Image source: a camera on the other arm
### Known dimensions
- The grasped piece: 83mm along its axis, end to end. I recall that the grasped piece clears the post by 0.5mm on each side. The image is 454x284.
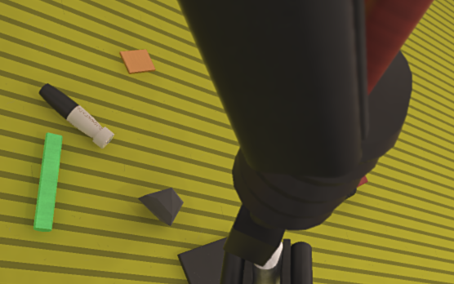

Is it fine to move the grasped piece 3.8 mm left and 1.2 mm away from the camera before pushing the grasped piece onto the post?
No. That move goes the wrong way. Tilt the grasped piece's back end 14.9° left and 12.6° away from the camera, pivoting on its leading end. Move the grasped piece 3.8 mm right and 1.2 mm away from the camera. Then guide it straight on.
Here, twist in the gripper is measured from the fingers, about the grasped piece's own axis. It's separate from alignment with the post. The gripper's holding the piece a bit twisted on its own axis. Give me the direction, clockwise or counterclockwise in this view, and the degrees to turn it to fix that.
Counterclockwise, 3.4°
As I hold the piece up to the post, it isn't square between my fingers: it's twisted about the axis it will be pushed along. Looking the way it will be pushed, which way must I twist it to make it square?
Counterclockwise
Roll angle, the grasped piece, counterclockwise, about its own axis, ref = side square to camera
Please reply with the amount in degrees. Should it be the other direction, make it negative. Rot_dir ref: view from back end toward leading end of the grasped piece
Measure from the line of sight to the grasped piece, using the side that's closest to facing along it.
8.0
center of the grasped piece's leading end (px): (253, 232)
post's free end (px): (267, 248)
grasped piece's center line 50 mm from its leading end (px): (336, 92)
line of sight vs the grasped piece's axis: 28.4°
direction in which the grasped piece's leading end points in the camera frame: [-0.26, 0.41, 0.87]
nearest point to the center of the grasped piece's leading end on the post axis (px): (268, 229)
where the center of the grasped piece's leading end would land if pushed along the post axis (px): (253, 252)
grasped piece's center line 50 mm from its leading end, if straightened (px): (249, 36)
